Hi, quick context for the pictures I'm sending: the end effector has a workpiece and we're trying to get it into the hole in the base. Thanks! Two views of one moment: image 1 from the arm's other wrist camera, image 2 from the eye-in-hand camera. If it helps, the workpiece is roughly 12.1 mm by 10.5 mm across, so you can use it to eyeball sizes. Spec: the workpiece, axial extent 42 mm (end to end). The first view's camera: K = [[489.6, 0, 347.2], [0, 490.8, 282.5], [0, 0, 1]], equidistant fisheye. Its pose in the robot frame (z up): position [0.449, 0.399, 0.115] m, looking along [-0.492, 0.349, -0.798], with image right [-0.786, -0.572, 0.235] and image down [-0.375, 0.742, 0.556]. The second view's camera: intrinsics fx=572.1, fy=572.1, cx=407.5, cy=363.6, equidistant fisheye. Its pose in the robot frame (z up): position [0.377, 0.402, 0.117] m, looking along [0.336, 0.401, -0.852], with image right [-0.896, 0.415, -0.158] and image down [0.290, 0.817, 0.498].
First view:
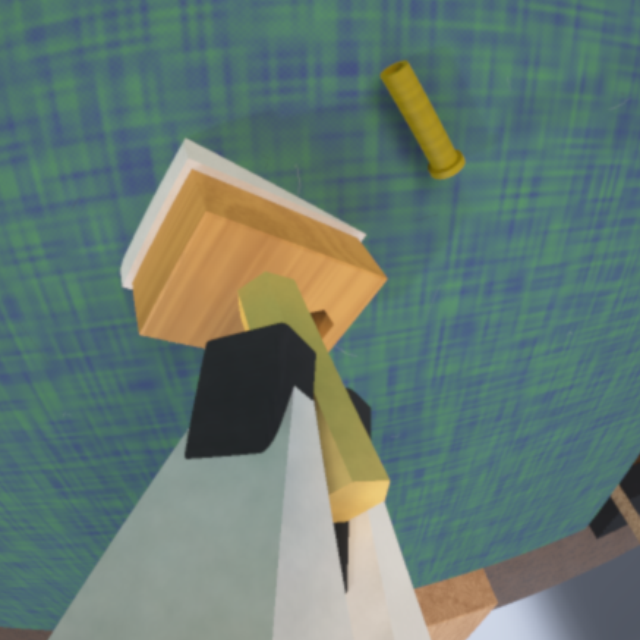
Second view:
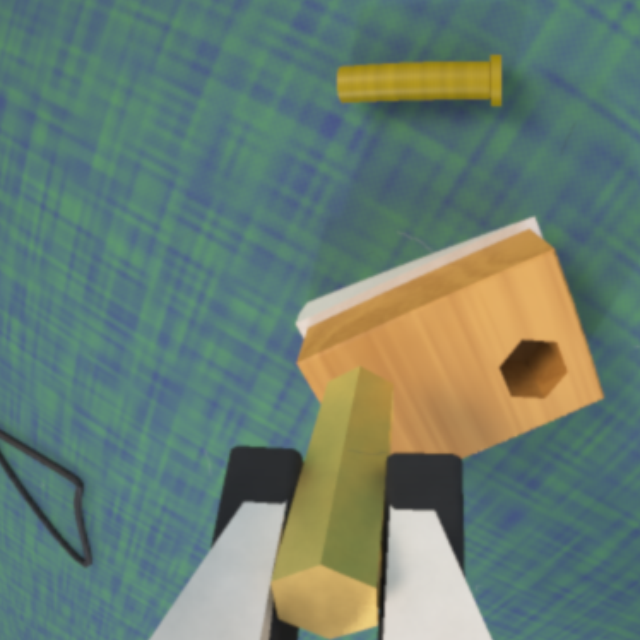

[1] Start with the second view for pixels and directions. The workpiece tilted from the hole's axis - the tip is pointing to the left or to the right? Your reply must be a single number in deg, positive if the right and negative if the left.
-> +4.1
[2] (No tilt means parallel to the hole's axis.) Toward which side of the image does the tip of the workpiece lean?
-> Right
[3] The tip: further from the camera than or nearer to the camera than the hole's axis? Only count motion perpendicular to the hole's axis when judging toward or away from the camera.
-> nearer
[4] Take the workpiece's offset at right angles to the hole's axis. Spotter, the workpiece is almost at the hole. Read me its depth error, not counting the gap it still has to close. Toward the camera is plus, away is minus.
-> +11.3 mm
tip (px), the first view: (266, 297)
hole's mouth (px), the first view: (308, 329)
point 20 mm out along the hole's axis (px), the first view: (340, 390)
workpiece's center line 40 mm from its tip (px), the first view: (344, 490)
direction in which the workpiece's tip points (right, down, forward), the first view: [-0.36, -0.60, 0.71]
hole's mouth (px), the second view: (534, 369)
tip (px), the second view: (360, 399)
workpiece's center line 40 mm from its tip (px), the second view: (327, 590)
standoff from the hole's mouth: 15.4 mm
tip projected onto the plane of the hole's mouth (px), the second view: (363, 359)
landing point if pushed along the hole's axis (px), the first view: (245, 248)
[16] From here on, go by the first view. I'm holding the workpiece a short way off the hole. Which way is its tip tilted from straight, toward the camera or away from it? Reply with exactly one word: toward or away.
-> away
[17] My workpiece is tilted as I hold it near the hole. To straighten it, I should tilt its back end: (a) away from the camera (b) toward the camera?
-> a
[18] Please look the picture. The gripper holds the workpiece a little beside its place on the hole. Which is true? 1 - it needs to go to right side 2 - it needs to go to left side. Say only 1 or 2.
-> 1
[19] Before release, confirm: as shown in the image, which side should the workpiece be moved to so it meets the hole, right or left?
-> Right
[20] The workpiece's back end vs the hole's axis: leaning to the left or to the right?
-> left
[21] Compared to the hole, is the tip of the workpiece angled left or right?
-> Right.
